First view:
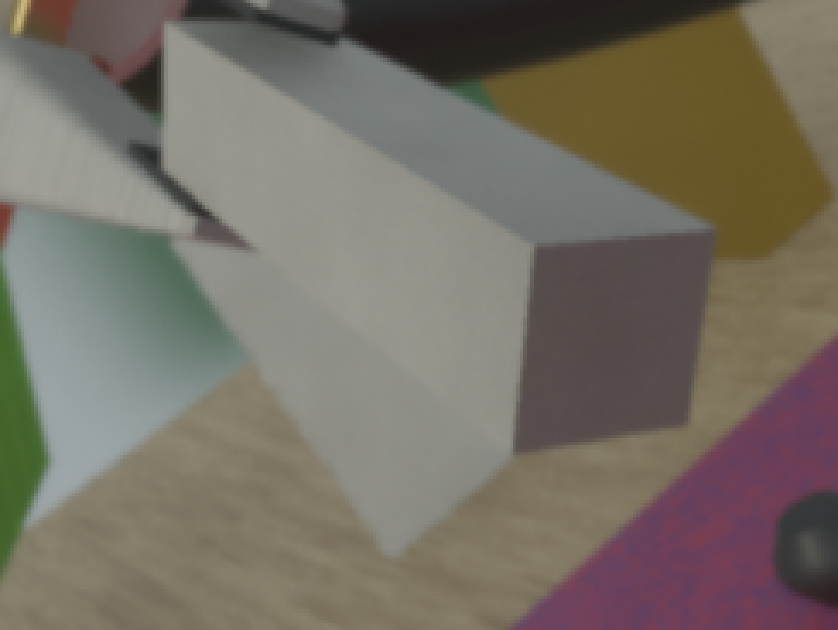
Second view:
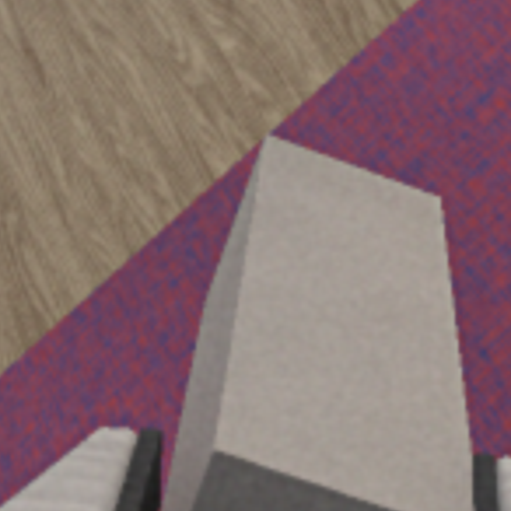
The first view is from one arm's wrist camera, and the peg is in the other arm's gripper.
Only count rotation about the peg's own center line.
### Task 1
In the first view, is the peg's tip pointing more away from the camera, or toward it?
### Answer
toward

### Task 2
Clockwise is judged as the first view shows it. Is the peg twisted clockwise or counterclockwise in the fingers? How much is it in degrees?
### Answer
17° counterclockwise
